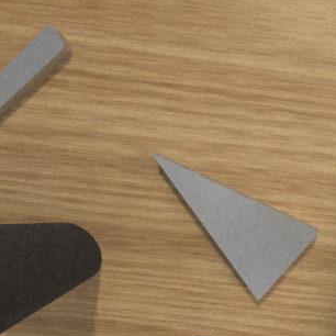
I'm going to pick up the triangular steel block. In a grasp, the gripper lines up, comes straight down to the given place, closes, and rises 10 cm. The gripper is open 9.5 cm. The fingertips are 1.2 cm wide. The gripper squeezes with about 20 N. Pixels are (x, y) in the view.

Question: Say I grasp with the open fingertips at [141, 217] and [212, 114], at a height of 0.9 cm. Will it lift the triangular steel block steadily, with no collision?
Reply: No.
